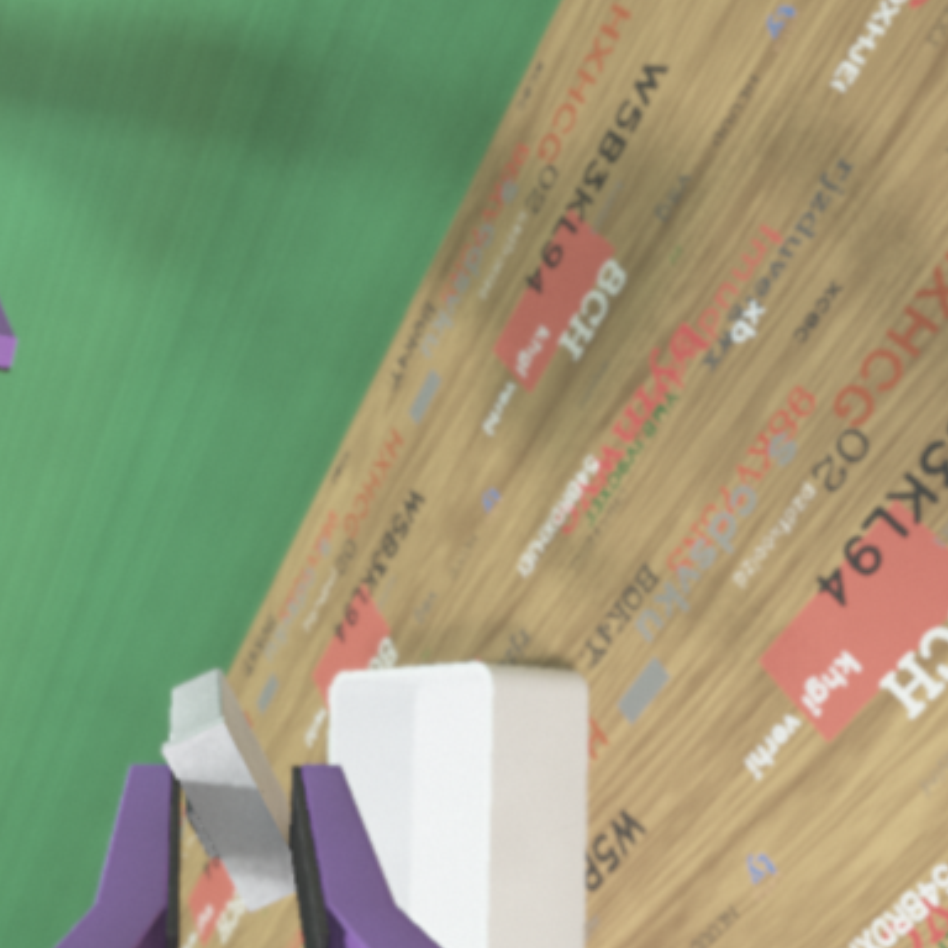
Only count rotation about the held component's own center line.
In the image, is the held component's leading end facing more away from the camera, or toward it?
Away

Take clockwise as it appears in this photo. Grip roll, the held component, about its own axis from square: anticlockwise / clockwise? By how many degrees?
Anticlockwise, 26.4 degrees
